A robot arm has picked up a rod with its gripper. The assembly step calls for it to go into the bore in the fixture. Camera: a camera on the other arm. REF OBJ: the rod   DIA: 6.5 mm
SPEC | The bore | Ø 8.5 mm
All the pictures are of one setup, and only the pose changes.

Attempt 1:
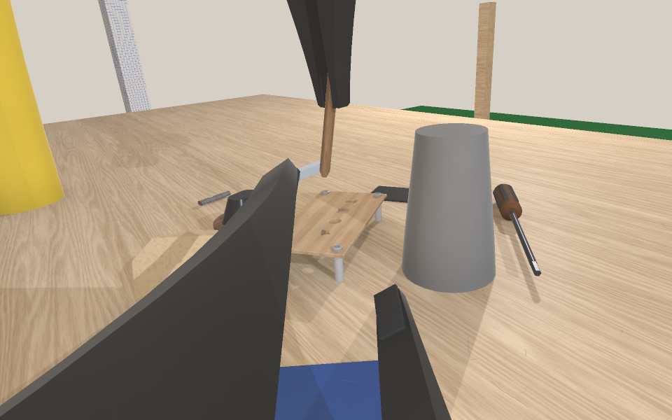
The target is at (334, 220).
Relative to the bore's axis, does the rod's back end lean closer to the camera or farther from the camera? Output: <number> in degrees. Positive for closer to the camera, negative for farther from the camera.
-4
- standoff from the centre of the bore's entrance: 31 mm

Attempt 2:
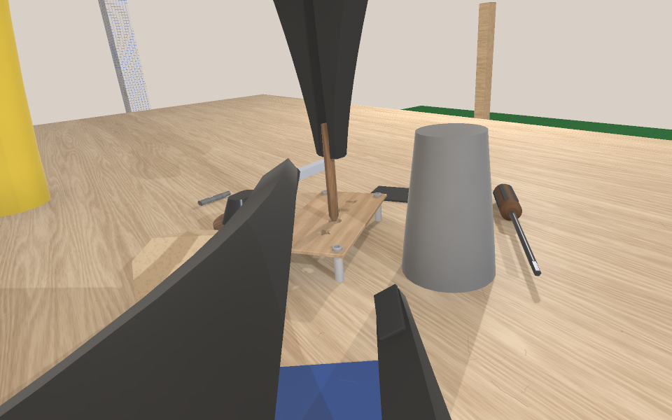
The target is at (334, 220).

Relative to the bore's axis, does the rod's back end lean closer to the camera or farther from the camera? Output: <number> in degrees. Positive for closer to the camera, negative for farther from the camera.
0
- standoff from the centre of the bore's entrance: 0 mm

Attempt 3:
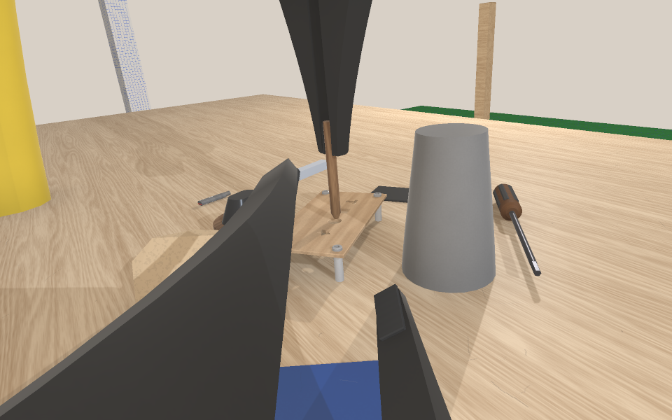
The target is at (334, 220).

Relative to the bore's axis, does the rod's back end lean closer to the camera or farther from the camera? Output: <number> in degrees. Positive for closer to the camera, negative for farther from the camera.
-1
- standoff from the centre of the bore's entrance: 1 mm

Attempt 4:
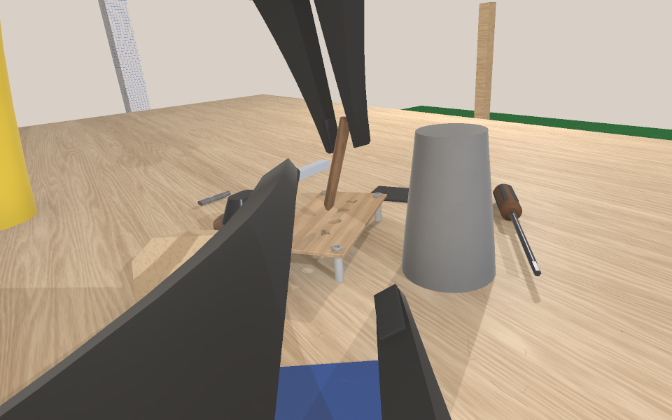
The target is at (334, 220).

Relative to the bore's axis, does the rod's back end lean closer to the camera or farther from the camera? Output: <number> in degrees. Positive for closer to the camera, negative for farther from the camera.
17
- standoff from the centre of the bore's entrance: 9 mm

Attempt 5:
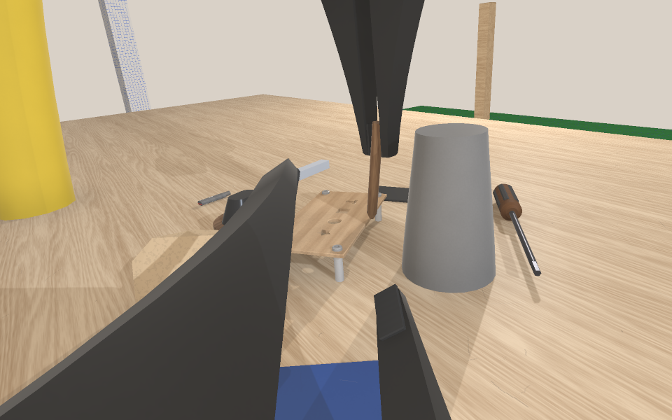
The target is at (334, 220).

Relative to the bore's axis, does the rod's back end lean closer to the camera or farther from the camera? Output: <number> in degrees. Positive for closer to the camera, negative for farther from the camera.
5
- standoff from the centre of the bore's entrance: 0 mm

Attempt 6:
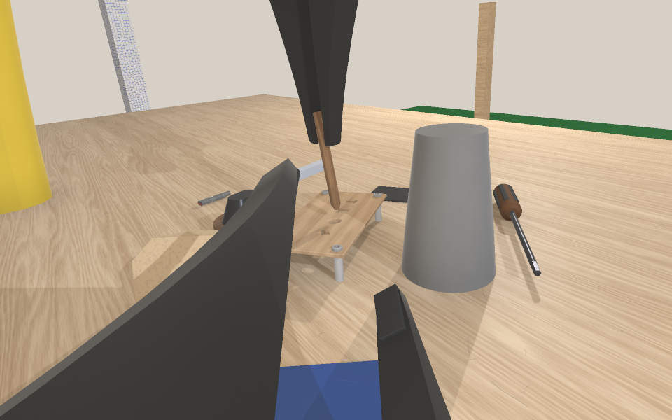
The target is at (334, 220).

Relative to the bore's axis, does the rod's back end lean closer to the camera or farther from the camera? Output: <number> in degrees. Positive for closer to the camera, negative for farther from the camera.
-9
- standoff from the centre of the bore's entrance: 7 mm
